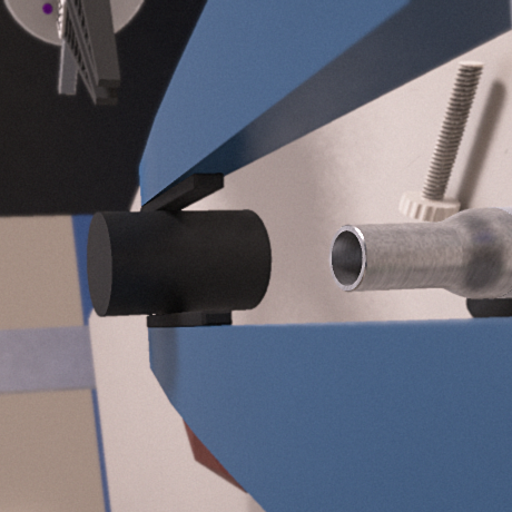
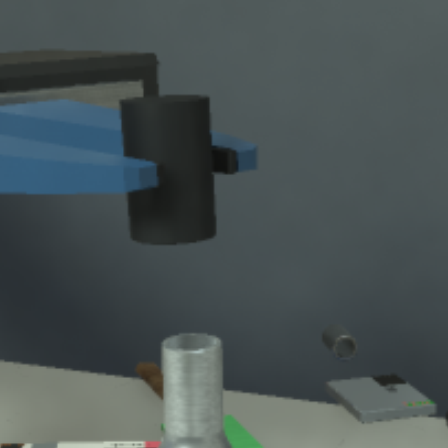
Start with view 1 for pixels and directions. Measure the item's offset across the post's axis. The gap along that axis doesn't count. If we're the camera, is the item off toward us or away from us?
toward us
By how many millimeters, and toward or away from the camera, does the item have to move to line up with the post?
5 mm away from the camera.
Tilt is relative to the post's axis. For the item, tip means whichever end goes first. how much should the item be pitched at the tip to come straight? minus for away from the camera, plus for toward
+3°
